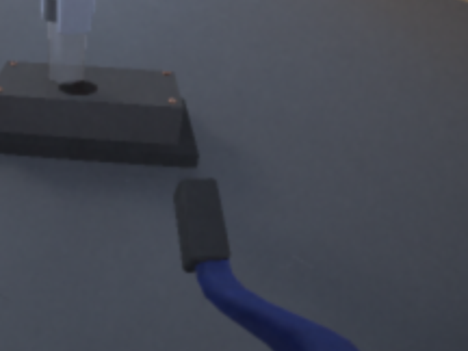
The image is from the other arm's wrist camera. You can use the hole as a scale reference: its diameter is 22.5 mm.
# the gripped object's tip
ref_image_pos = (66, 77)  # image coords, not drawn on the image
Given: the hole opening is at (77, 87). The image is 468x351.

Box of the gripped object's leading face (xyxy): [50, 72, 81, 83]
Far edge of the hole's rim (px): (78, 79)
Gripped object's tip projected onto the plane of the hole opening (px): (65, 85)
